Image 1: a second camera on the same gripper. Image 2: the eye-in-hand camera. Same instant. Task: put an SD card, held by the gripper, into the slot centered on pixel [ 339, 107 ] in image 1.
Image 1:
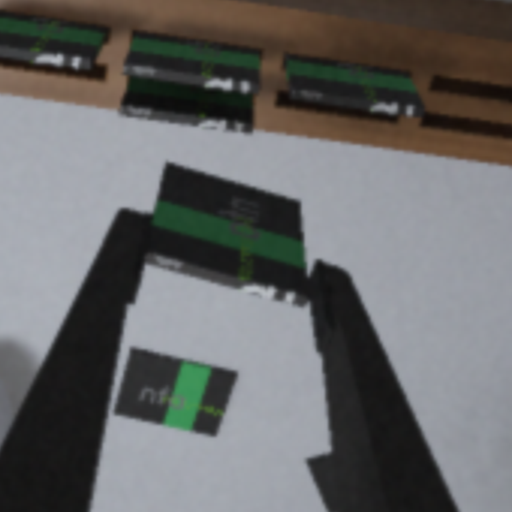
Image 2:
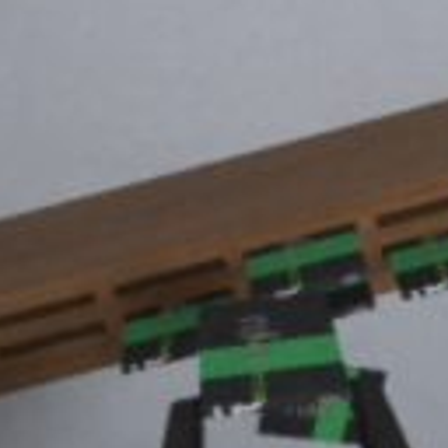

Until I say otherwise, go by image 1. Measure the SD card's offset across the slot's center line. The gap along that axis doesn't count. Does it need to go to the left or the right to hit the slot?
right
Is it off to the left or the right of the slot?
left
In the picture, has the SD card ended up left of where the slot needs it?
Yes
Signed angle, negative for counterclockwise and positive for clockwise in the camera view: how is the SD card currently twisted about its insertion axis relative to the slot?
9°
